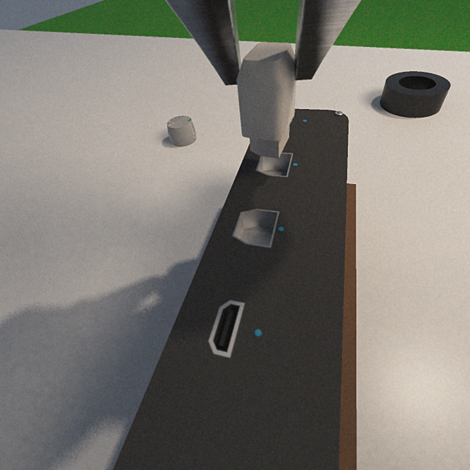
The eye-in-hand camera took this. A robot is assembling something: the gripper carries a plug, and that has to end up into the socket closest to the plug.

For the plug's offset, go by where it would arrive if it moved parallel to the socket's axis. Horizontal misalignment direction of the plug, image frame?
left
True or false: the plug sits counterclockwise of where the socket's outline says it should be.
False.
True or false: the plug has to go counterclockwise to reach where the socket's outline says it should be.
True.
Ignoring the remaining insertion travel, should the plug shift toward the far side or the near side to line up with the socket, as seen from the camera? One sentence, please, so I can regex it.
It should shift toward the far side.
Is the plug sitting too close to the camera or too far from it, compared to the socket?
Too close
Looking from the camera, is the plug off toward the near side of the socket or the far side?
Near side
